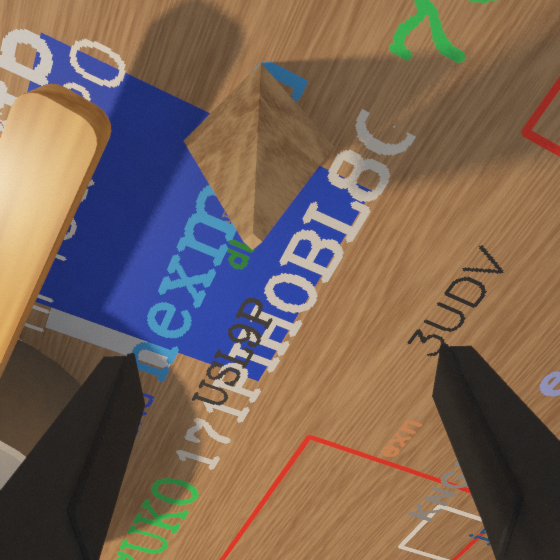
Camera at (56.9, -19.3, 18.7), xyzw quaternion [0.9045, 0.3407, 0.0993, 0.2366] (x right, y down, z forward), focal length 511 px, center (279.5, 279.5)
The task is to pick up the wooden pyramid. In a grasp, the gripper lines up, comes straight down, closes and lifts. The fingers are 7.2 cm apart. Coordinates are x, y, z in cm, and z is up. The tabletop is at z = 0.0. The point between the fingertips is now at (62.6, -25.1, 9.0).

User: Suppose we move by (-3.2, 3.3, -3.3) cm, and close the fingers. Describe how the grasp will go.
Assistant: It slips out as the fingers close.
